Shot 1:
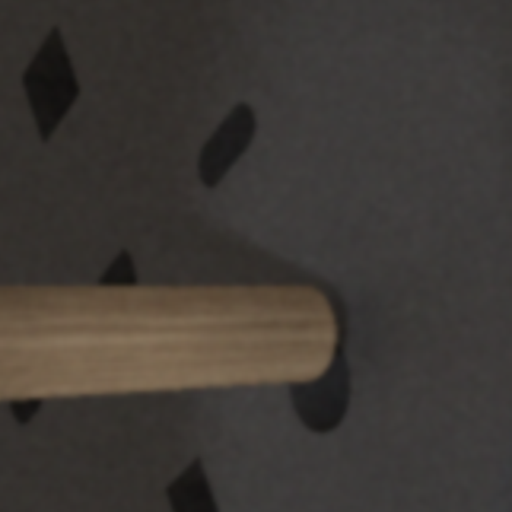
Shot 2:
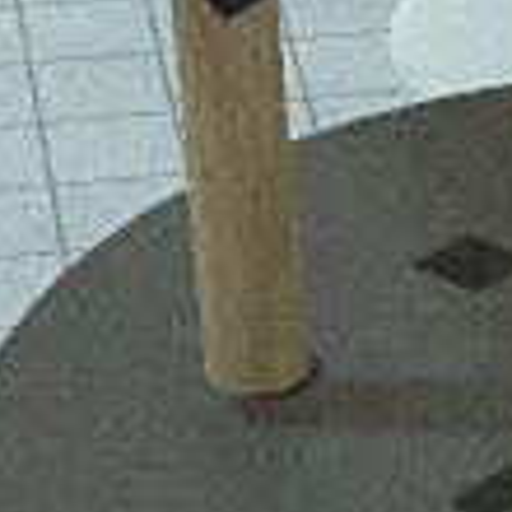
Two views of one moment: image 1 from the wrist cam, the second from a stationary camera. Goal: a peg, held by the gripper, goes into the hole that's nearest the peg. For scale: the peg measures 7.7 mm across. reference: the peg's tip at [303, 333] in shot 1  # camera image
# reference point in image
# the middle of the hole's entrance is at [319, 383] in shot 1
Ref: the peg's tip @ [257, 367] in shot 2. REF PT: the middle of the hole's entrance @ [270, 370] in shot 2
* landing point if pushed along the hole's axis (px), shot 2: [258, 401]
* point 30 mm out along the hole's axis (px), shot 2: [255, 15]
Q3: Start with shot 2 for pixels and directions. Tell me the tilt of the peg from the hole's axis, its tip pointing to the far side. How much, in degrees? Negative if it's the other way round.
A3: 0.7
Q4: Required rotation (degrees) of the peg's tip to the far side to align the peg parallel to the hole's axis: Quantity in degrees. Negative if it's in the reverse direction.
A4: -0.7
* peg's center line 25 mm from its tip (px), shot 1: [18, 341]
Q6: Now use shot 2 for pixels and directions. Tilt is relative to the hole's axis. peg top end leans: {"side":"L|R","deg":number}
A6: {"side":"L","deg":2.2}
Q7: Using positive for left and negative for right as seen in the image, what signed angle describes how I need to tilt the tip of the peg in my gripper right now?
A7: 2.2°
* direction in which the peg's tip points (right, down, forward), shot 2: [0.11, 0.88, 0.45]
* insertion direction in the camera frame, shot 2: [0.07, 0.89, 0.45]
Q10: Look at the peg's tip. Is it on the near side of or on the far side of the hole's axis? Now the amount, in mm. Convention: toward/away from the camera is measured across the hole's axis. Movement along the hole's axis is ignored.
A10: near side, 5 mm
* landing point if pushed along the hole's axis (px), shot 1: [333, 332]
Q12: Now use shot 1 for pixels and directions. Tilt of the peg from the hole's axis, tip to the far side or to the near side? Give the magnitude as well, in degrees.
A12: far side, 2.3°
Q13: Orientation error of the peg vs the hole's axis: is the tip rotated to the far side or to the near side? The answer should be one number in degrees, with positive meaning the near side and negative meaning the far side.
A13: -2.3
